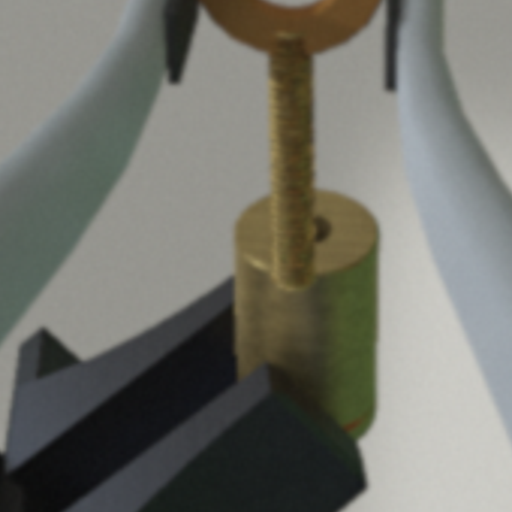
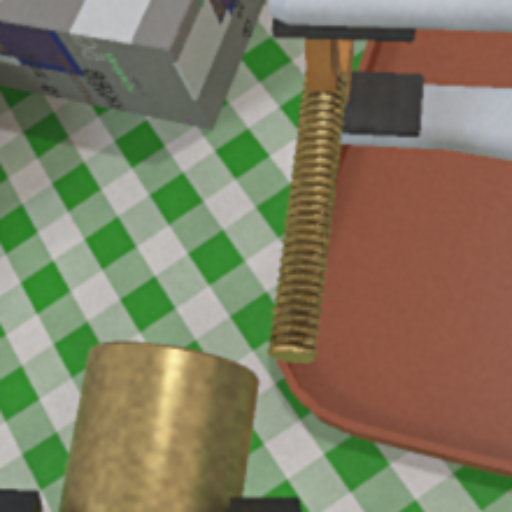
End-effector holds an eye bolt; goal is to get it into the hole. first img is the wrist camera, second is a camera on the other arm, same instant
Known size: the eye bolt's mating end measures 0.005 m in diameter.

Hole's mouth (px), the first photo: (306, 228)
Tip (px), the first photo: (294, 278)
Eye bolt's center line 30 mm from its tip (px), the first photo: (290, 41)
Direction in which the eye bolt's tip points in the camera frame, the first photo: [0.02, 0.88, 0.47]
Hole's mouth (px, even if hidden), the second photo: (174, 365)
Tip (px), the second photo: (291, 357)
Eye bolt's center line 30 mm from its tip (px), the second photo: (324, 92)
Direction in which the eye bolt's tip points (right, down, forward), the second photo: [-0.14, 0.88, -0.46]
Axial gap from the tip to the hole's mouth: 1.9 mm
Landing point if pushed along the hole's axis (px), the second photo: (288, 375)
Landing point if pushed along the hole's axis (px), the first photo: (294, 292)
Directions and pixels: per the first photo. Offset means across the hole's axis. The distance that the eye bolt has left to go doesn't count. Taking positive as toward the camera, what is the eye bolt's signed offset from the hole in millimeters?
+11.7 mm
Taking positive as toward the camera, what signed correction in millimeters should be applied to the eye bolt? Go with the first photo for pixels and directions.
-11.7 mm
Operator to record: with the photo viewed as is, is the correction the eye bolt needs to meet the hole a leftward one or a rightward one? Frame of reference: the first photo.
Rightward
